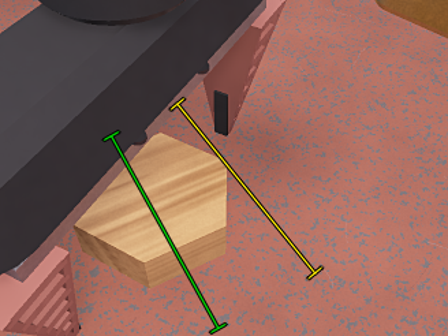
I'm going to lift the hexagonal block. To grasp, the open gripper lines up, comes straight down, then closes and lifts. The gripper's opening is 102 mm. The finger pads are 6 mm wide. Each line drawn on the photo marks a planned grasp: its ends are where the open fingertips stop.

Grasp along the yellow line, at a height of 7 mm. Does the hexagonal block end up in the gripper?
No.
